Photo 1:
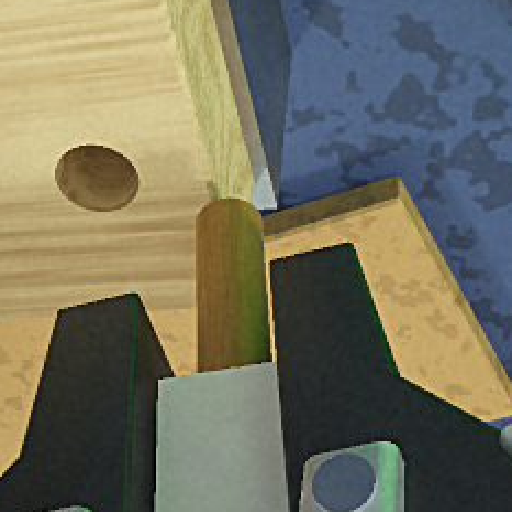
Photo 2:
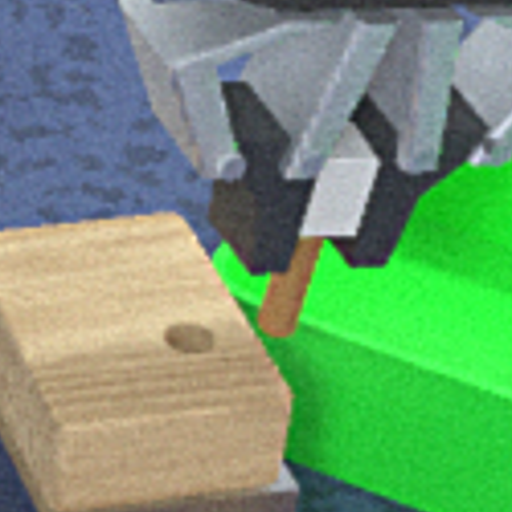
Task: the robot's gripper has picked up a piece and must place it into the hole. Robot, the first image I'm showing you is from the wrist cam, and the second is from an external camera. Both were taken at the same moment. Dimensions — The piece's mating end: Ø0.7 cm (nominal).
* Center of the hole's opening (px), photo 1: (96, 178)
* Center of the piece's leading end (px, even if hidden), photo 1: (228, 217)
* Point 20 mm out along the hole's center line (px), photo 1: (56, 323)
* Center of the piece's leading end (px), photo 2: (274, 328)
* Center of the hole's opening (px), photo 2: (189, 338)
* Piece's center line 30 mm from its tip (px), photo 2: (320, 189)
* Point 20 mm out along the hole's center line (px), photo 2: (203, 244)
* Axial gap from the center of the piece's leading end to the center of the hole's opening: 3.1 mm
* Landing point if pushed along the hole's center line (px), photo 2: (272, 342)
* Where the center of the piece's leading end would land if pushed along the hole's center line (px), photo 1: (231, 196)
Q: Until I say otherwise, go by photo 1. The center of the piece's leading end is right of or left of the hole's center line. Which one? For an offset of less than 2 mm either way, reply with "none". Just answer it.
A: Right
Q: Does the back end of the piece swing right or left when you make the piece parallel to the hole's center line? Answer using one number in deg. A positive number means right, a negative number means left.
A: -7
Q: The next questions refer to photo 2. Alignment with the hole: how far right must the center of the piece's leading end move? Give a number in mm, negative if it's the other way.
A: -14.3
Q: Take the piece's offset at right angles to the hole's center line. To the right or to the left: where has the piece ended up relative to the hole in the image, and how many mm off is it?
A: To the right, 14.3 mm
